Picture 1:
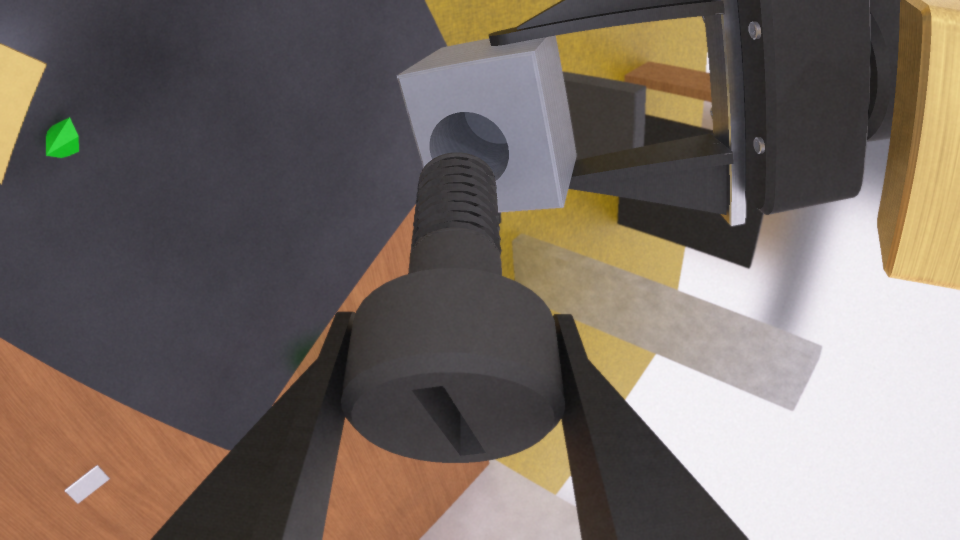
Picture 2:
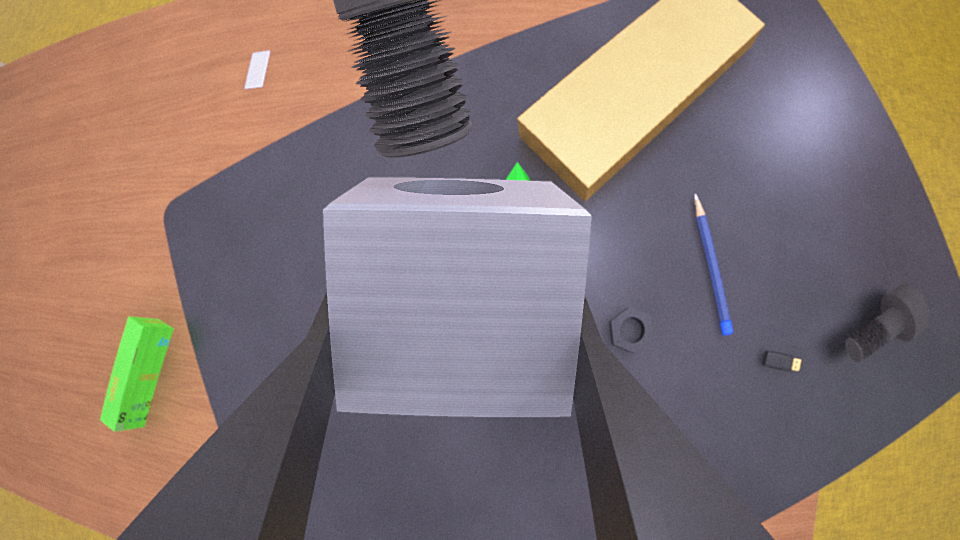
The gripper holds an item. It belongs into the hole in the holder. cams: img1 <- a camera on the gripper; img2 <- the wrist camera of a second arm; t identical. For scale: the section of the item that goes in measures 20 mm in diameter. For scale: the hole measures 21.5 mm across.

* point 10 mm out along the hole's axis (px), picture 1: (457, 166)
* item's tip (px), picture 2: (425, 140)

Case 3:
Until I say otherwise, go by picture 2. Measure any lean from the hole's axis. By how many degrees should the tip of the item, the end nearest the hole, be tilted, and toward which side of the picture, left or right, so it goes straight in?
15° to the left

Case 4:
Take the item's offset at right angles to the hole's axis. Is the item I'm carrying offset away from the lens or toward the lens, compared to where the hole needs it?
It's offset away from the lens.

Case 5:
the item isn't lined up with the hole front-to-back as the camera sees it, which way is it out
back, away from the camera
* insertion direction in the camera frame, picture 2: [-0.03, 0.96, 0.29]
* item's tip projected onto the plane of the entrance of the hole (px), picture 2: (424, 185)
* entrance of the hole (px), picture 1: (468, 150)
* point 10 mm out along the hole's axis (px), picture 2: (450, 135)
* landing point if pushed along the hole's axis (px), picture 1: (466, 168)
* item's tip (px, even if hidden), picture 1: (457, 182)
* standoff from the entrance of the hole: 8.8 mm

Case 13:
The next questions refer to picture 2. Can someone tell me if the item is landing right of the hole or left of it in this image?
It's landing left of it.

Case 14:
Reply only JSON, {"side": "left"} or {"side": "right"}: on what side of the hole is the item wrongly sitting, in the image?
{"side": "left"}
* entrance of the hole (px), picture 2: (448, 186)

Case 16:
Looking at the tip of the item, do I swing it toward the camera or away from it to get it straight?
Toward

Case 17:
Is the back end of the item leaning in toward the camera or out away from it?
toward
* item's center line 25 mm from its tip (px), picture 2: (392, 16)

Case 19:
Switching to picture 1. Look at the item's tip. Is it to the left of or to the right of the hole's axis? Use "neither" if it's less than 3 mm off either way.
neither

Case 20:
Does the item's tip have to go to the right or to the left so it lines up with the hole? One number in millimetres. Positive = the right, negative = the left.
0.5
